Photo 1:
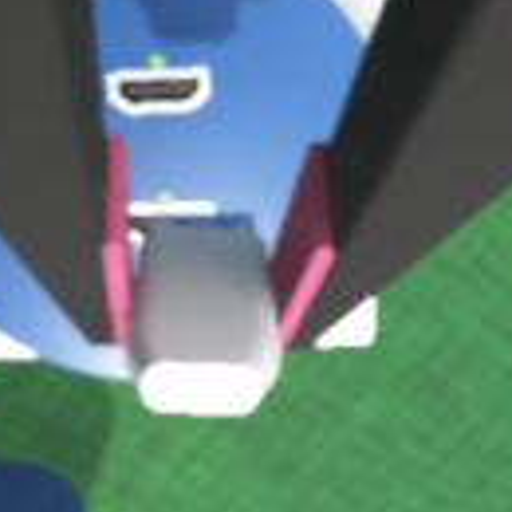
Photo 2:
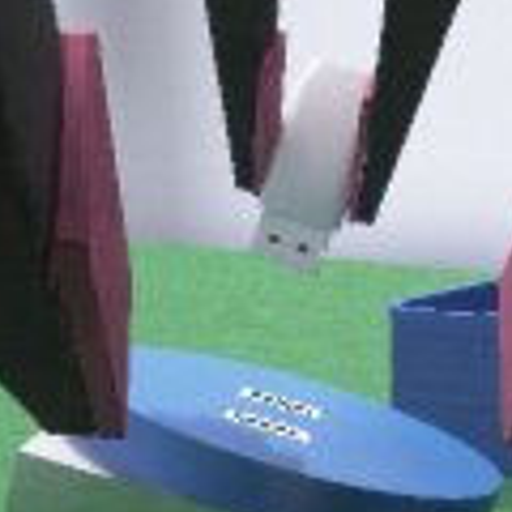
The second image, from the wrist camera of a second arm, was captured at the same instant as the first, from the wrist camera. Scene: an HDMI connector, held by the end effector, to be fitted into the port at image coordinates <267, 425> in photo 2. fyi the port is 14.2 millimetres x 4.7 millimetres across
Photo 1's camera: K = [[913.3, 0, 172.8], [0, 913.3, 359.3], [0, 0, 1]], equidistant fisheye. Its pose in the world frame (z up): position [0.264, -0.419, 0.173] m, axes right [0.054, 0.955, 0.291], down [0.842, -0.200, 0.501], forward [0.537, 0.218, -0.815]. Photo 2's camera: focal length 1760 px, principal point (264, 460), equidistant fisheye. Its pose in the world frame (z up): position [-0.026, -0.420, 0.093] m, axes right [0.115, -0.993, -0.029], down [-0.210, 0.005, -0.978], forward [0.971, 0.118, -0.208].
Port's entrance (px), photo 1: (158, 90)
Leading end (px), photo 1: (203, 225)
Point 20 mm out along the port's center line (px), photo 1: (155, 127)
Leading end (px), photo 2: (283, 263)
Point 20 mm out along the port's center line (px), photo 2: (295, 326)
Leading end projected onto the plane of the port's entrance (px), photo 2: (243, 404)
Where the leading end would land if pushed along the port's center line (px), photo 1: (200, 155)
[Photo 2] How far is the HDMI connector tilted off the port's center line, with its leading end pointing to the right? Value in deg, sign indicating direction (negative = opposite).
-2
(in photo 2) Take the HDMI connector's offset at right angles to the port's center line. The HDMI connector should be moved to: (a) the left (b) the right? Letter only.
b
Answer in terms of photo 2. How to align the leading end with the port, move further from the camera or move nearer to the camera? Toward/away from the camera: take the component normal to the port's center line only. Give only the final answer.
Nearer
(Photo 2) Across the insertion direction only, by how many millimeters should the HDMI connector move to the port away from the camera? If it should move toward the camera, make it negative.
-12.3 mm
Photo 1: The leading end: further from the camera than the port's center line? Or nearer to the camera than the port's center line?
Further
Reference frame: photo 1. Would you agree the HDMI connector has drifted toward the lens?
No
